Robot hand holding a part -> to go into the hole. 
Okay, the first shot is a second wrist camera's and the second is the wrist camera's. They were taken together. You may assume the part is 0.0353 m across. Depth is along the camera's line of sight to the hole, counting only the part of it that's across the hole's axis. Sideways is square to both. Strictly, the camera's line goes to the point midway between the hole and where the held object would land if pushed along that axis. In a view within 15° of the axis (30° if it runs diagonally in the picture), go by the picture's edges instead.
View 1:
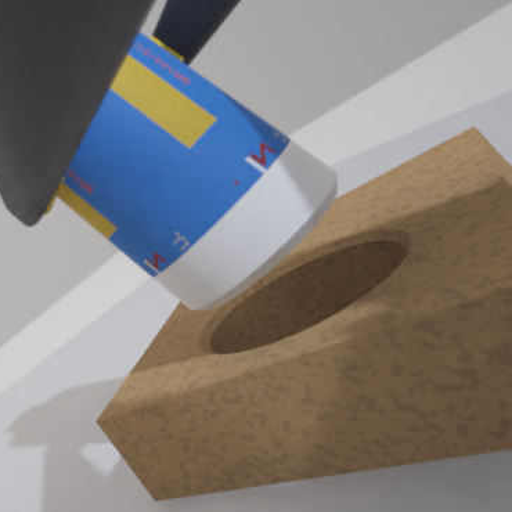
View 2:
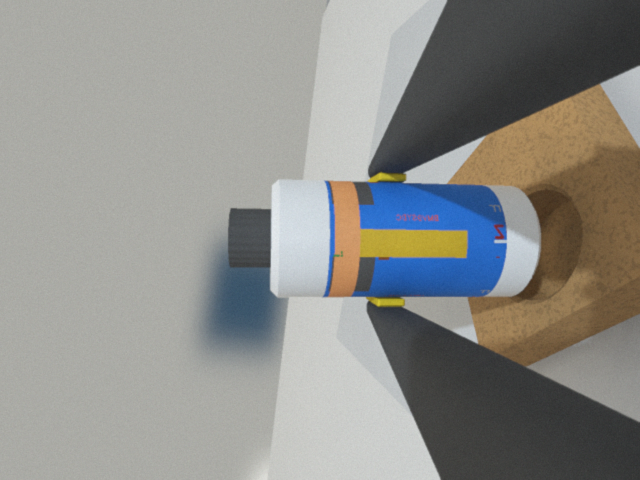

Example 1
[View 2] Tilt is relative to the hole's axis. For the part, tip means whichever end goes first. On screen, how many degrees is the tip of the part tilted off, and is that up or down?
9.6°, up
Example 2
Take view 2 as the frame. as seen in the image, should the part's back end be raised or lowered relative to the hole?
it should be raised.
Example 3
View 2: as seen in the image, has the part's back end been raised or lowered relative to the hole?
it's been lowered.
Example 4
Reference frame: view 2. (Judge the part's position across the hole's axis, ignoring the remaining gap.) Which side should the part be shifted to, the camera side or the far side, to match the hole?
The far side, 2.8 mm.
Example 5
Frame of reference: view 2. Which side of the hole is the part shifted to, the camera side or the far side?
The camera side, 2.8 mm.
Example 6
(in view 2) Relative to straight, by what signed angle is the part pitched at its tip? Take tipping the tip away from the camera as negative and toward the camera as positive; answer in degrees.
+7.7°
